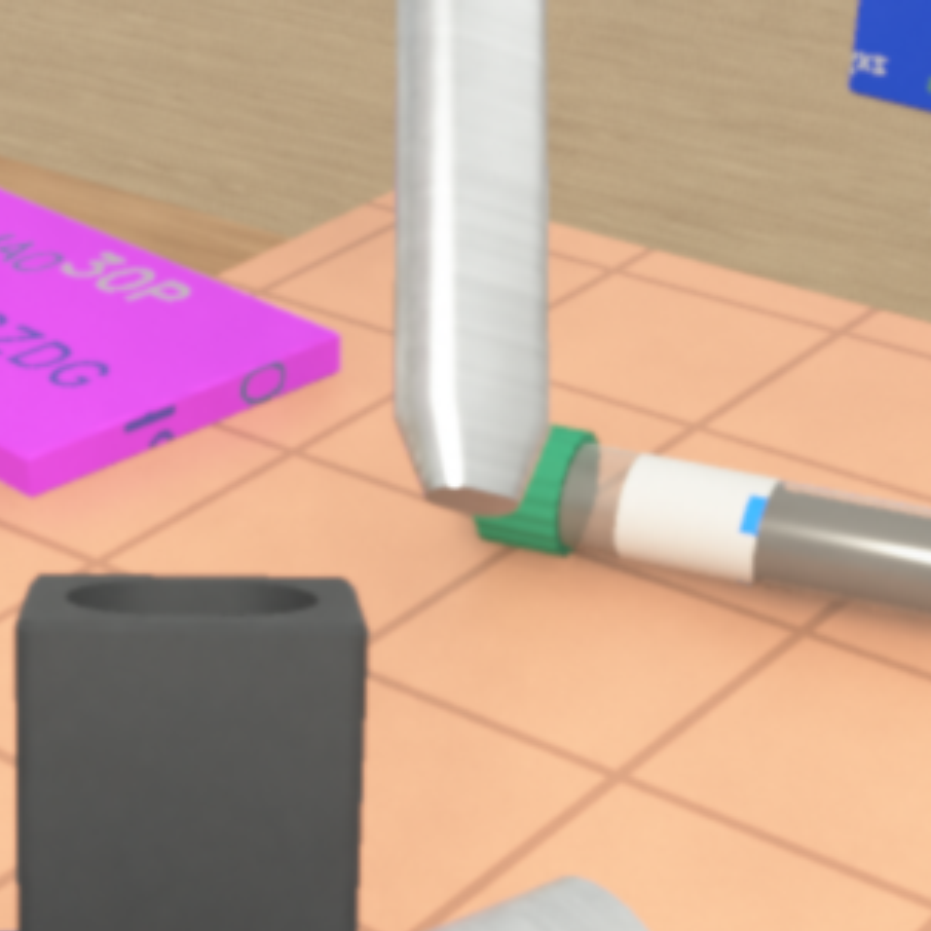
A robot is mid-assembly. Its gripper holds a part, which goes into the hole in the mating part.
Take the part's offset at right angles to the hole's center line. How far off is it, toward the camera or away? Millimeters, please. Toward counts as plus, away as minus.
-1.4 mm
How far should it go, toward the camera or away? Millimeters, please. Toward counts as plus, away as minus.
+1.4 mm
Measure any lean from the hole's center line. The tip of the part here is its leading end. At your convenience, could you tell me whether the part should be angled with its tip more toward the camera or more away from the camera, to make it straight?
Away
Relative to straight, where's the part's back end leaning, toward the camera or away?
It's leaning away from the camera.
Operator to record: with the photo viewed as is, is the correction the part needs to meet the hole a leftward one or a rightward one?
Leftward
